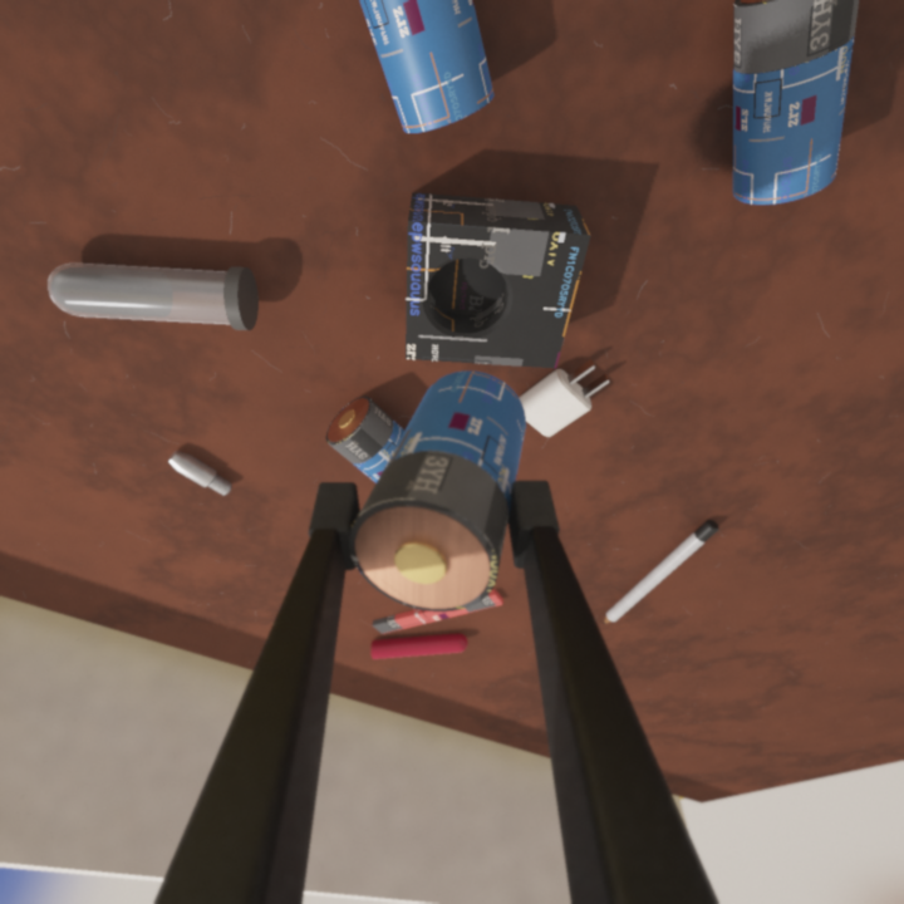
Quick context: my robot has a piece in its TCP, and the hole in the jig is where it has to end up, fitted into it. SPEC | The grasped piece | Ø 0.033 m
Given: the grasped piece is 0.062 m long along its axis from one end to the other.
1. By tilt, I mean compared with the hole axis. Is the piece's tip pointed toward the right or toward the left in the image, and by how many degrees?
Toward the right, 12°
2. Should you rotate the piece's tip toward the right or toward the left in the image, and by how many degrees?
Toward the left, 12°
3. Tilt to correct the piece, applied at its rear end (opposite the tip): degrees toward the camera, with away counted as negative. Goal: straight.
-11°
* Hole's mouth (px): [467, 300]
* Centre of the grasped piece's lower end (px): [472, 419]
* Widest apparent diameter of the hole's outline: 82 px
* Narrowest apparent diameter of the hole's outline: 75 px
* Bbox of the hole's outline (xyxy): [426, 260, 508, 335]
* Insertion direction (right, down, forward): [0.00, -0.70, 0.72]
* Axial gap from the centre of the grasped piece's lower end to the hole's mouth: 75.6 mm
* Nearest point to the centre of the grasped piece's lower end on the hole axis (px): [473, 419]
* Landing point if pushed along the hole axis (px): [466, 299]
